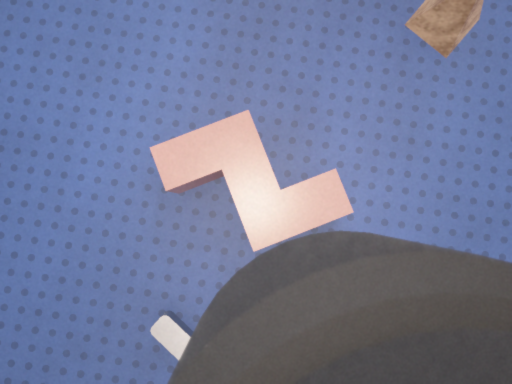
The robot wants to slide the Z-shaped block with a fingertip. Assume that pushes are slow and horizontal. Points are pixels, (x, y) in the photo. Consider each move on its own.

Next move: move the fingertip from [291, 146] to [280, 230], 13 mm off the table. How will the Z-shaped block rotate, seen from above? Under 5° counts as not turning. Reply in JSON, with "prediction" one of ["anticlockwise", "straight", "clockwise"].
{"prediction": "clockwise"}

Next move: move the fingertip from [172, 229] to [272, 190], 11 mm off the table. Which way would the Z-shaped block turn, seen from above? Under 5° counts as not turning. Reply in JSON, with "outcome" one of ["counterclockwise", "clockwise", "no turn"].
{"outcome": "counterclockwise"}

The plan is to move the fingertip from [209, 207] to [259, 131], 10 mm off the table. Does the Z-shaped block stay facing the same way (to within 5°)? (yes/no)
no

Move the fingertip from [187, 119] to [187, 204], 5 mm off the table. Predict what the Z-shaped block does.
It slides, and turns counterclockwise by about 30° (seen from above).

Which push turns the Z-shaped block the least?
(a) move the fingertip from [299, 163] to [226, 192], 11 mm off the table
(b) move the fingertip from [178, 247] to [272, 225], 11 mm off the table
(a)

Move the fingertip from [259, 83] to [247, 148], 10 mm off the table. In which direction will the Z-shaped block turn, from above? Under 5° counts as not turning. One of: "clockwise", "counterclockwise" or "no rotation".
counterclockwise

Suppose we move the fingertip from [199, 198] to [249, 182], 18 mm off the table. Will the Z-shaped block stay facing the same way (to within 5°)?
Yes.

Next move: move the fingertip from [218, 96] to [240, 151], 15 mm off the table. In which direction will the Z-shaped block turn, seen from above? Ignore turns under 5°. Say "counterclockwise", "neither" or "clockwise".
neither

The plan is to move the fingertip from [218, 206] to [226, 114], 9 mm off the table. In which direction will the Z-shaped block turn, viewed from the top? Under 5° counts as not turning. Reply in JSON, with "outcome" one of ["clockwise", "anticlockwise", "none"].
{"outcome": "clockwise"}

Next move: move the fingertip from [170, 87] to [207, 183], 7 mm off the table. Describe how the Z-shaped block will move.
It slides, and turns counterclockwise by about 15° (seen from above).
